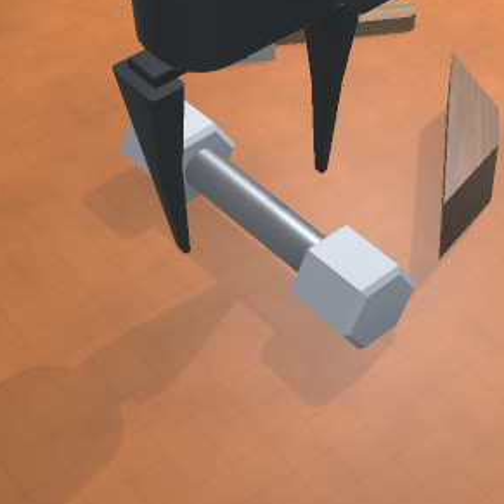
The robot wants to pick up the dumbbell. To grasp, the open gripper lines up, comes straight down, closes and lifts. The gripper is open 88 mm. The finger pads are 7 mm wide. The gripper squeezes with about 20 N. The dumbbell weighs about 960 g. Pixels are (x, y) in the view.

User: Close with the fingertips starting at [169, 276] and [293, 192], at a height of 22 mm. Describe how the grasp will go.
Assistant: It's held firmly, and lifts cleanly.
